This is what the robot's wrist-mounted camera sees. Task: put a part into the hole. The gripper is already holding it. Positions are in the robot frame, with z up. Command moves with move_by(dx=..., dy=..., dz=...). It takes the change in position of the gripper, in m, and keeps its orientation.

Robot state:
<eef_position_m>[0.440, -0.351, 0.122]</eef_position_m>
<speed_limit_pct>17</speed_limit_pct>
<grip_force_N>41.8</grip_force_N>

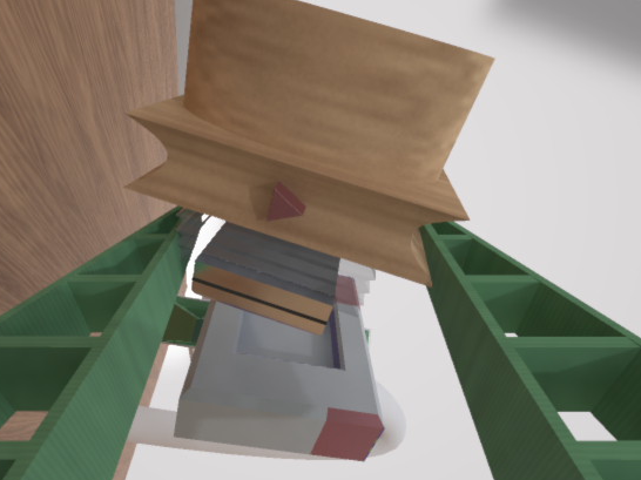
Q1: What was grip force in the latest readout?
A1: 41.8 N

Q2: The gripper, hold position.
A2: move_by(dx=0.000, dy=0.000, dz=0.000)
